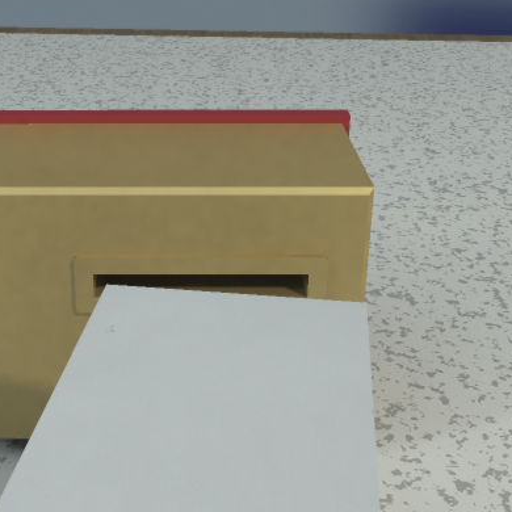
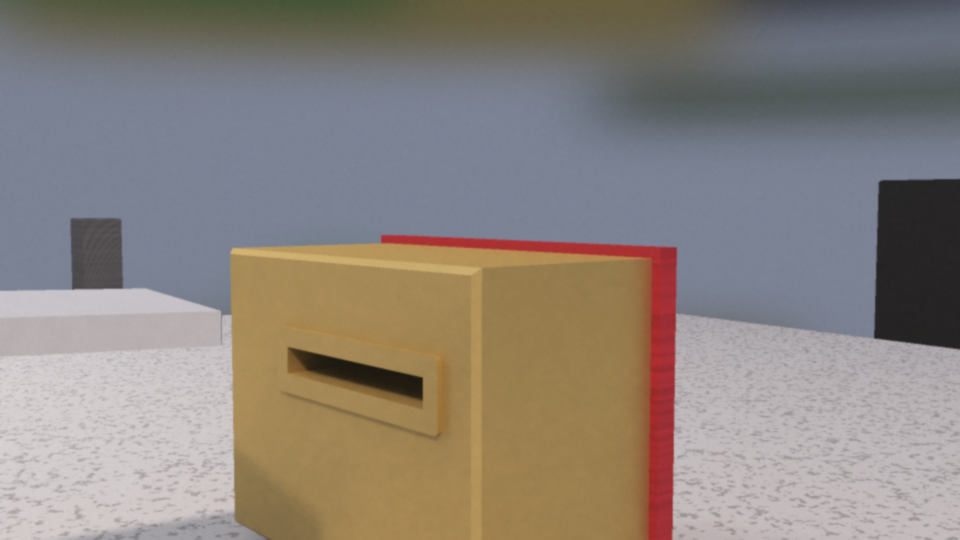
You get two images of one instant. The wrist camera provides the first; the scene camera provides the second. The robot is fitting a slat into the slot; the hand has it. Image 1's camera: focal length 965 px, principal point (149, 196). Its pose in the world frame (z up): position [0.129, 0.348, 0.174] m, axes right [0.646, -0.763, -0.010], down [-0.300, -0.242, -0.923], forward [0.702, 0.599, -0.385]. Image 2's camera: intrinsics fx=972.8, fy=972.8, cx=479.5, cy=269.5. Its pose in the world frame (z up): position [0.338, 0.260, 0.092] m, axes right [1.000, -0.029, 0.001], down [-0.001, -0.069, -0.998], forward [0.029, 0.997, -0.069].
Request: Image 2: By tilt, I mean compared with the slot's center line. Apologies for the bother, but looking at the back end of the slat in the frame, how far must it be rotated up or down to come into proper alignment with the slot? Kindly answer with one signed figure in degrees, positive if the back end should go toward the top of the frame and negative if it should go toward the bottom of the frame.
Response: -3°

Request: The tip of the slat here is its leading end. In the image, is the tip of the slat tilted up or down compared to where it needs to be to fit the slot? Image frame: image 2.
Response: down

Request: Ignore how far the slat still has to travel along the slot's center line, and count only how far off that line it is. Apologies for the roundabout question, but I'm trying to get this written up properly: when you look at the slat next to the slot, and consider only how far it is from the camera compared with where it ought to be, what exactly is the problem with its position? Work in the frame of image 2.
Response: It's too close to the camera

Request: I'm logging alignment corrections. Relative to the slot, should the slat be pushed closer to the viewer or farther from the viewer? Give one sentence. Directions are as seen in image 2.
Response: It should be pushed farther from the viewer.

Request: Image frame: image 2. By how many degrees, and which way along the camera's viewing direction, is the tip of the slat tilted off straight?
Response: 8° toward the camera

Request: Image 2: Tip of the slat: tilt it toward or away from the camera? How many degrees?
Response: Away, 8°

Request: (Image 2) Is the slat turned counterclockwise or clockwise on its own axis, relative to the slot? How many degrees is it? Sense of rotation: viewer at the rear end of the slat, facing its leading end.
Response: 0 deg
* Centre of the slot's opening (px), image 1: (200, 285)
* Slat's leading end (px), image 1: (233, 305)
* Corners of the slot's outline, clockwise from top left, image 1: (93, 274), (308, 274), (307, 297), (93, 297)
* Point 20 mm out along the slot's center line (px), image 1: (202, 323)
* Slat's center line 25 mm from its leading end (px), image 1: (221, 363)
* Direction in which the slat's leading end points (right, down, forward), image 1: [0.18, -0.35, 0.92]
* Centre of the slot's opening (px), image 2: (348, 375)
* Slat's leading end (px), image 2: (179, 313)
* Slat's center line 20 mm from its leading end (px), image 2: (73, 317)
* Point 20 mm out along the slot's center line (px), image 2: (272, 385)
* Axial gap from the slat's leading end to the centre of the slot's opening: 0.044 m
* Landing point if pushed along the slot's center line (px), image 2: (362, 299)
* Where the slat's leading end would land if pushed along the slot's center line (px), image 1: (224, 223)
